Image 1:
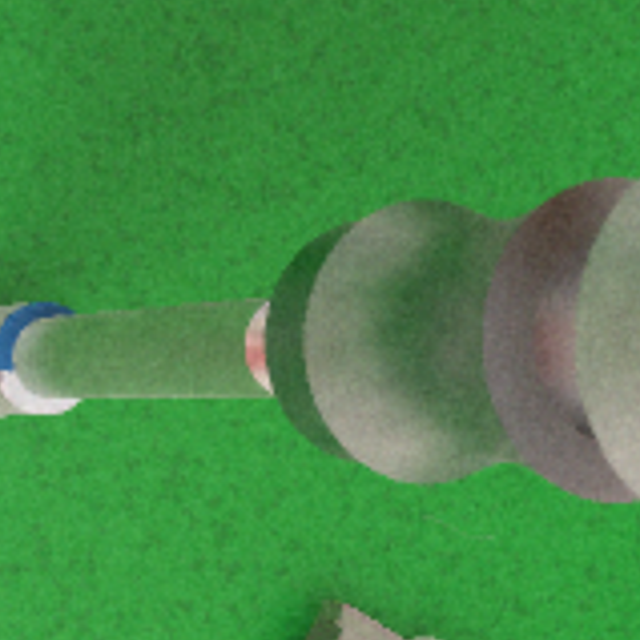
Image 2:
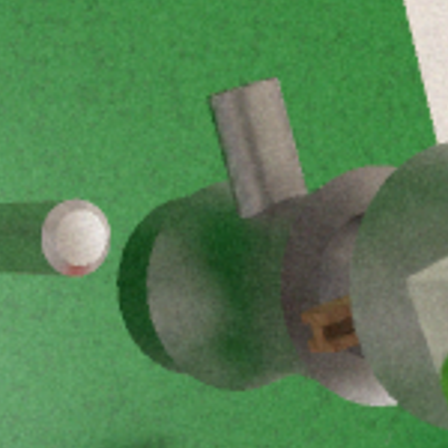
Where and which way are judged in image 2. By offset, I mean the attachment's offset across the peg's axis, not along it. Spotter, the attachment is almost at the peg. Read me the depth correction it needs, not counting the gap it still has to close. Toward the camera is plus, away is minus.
+2.6 mm
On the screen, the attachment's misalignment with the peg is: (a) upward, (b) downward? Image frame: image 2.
(b) downward
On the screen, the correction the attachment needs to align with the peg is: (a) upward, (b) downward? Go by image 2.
(a) upward
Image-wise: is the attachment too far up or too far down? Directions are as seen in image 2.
Too far down
